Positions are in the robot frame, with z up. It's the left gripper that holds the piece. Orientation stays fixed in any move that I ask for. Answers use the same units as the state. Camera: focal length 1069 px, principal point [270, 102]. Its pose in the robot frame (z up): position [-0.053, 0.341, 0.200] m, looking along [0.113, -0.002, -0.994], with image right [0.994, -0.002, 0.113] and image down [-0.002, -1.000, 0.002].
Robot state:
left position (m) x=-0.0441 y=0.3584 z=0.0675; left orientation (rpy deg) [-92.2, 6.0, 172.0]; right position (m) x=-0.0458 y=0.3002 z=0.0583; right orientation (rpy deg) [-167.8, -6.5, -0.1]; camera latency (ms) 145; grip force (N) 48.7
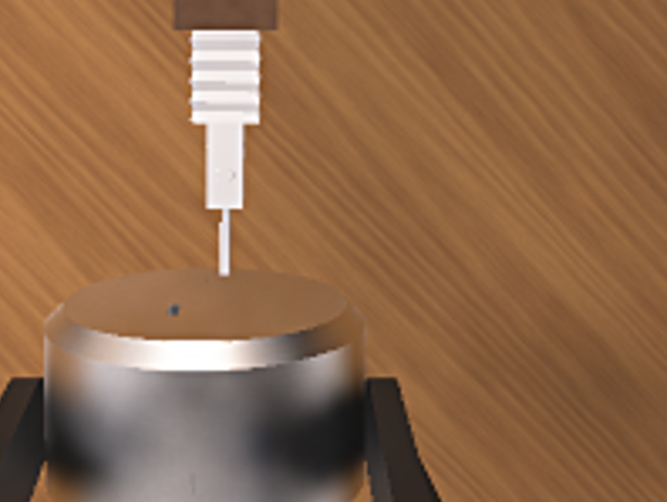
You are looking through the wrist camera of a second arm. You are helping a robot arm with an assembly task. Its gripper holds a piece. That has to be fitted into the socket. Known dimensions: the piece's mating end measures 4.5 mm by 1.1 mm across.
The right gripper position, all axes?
x=-0.0458 y=0.3002 z=0.0583
